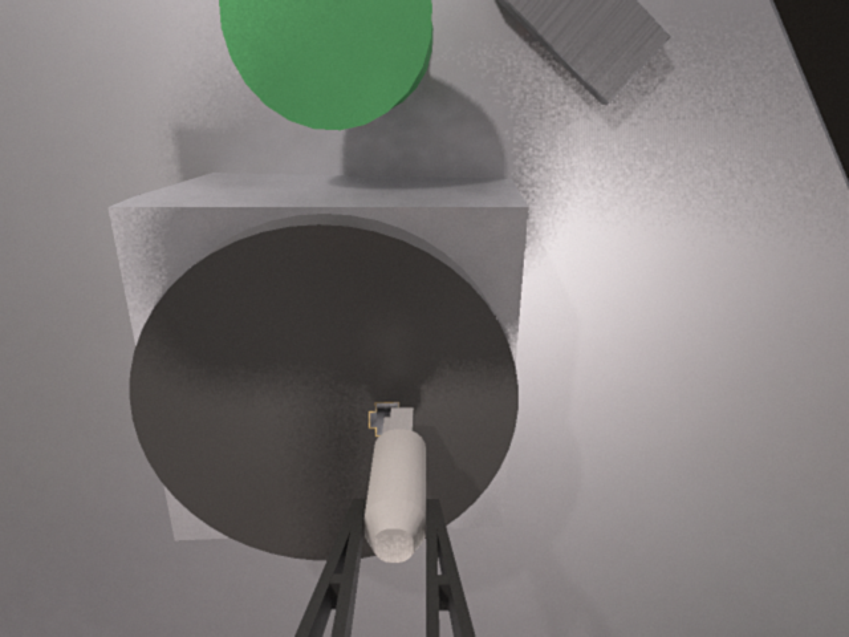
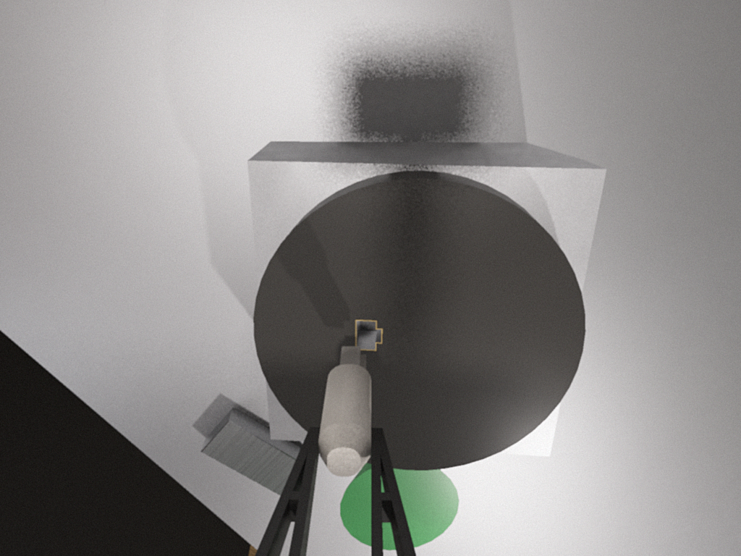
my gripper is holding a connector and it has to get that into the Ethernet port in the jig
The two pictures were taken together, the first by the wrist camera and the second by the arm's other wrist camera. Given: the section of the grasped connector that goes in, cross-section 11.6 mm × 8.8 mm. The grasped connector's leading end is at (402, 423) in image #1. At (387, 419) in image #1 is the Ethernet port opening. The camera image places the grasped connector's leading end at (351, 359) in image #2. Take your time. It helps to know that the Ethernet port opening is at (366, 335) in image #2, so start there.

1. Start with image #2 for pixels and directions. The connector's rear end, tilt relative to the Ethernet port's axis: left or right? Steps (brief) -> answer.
Leading end at (351, 359)
50 mm back along its center line: (344, 460)
If it were straight, that would be at (330, 459)
The difference has a component of 13.2 px right
At about 3.73 px/mm, that's 13.2 / 3.73 = 3.5 mm
Its rear end leans asin(3.5 / 50) = 4° that way, so its leading end points left
Answer: Right
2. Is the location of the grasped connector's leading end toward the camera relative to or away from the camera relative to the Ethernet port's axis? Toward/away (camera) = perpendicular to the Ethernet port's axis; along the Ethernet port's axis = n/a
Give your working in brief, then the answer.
Image #2: leading end at (351, 359), Ethernet port at (366, 335)
Image #1: leading end at (402, 423), Ethernet port at (387, 419)
Let g be the gap along the axis, d the offset away from image #2's camera, and s the offset to the right in image #2
s ≈ -3.8 mm
In image #2 it looks 9.7 mm out along the axis: 0.49 g + 0.87 d + 0.02 s = 9.7
In image #1 it looks 1.5 mm out along the axis: 0.53 g - 0.84 d - 0.13 s = 1.5
Solving: g = 10.4 mm, d = 5.4 mm
Answer: Away
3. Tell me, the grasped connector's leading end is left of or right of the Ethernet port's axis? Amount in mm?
Left, 3.8 mm
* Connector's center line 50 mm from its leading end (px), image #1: (393, 543)
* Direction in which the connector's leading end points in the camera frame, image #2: [0.00, -0.38, 0.93]
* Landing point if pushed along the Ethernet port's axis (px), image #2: (354, 345)
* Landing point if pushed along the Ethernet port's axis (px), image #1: (401, 406)
